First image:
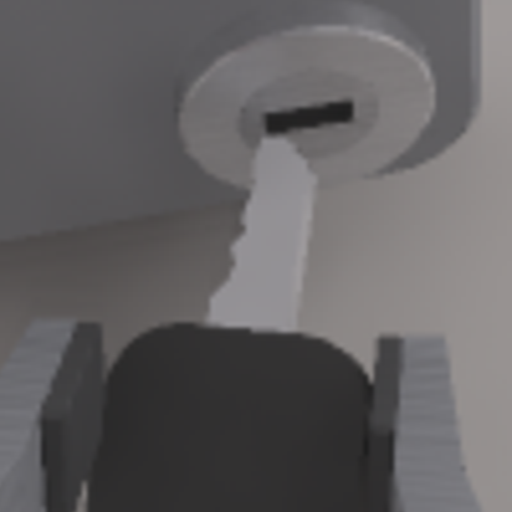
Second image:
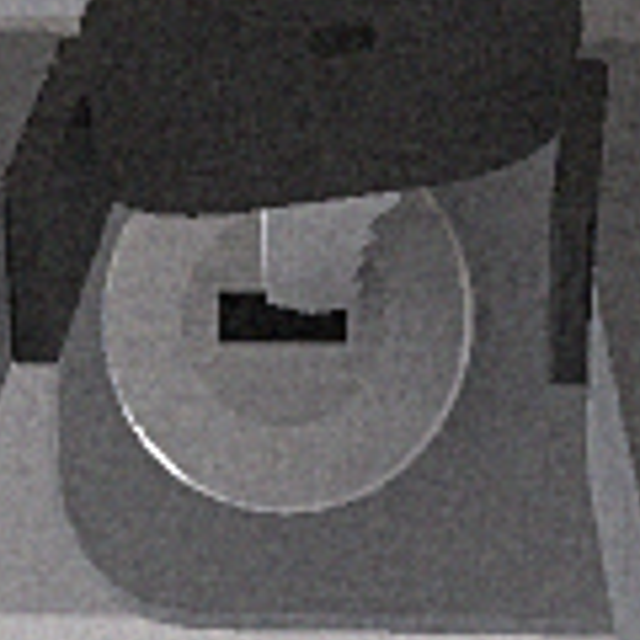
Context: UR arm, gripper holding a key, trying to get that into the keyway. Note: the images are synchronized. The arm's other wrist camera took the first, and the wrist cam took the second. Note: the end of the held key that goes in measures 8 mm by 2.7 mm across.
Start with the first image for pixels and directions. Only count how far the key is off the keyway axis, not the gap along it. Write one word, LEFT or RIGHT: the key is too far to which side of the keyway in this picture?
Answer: LEFT
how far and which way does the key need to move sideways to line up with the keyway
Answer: 3.4 mm right
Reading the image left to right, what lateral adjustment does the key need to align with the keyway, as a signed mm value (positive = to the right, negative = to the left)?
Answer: +3.4 mm
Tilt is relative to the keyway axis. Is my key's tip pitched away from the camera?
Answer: No.
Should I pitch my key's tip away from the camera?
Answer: Yes.
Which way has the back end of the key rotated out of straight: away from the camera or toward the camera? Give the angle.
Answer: Away from the camera, 23.0°
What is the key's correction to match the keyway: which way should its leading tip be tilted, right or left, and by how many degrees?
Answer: Left, 19.1 degrees
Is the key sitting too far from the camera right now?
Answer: Yes
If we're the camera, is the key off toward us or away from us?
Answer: away from us
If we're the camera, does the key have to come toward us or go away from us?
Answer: toward us
